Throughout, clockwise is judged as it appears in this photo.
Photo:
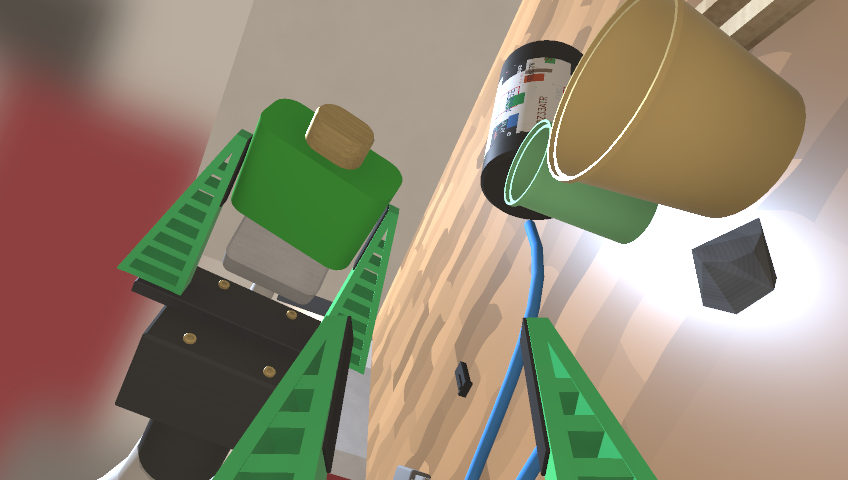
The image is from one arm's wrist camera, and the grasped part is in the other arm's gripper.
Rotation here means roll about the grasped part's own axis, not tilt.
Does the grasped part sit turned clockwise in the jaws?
yes

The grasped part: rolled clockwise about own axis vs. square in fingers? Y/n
yes
